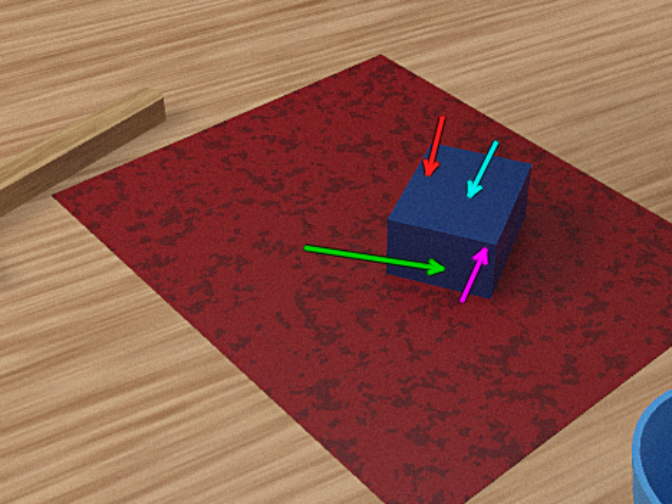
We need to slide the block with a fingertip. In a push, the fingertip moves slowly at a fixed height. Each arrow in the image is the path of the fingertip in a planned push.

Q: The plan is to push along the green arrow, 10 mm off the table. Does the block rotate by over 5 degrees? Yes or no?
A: Yes
